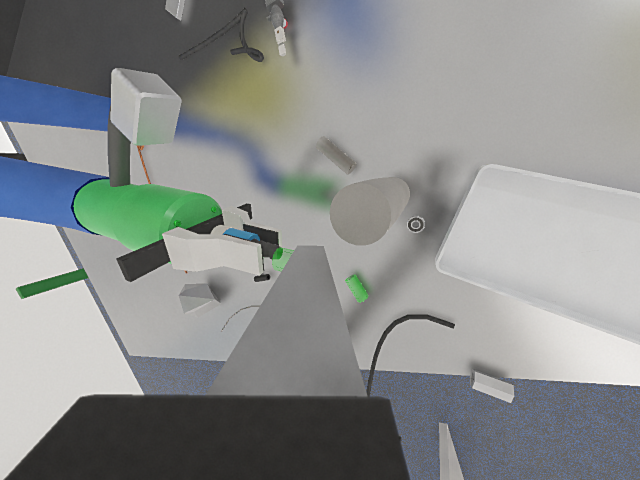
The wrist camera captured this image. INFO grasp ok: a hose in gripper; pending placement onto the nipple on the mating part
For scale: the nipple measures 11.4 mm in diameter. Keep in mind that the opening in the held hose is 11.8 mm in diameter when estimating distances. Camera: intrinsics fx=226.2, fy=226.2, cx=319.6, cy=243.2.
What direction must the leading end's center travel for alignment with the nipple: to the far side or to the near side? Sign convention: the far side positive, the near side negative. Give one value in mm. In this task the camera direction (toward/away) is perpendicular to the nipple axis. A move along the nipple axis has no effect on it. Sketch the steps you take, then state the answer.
Leading end at (278, 258), nipple at (279, 253)
Gap along the axis ≈ 0.6 mm
Pushed straight on, it lands at (277, 258)
Its miss has a component of 0.4 px to the near side
Scale that way ≈ 0.67 px/mm
Offset = 0.4 / 0.67 = 0.6 mm
Answer: 0.6
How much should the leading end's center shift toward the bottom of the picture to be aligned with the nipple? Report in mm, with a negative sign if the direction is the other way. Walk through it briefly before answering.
Leading end at (278, 258), nipple at (279, 253)
Gap along the axis ≈ 0.6 mm
Pushed straight on, it lands at (277, 258)
Its miss has a component of 5.6 px toward the bottom of the picture
Scale that way ≈ 1.43 px/mm
Offset = 5.6 / 1.43 = 3.9 mm
Answer: -3.9
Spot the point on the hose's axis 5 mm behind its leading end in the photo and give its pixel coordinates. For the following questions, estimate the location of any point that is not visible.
(284, 260)
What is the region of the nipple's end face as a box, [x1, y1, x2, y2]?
[276, 247, 282, 259]
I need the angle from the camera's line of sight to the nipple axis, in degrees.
62°
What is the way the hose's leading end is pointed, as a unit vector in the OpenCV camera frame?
[-0.92, -0.18, 0.36]
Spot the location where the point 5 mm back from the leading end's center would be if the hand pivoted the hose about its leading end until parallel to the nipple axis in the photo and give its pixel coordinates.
(284, 260)
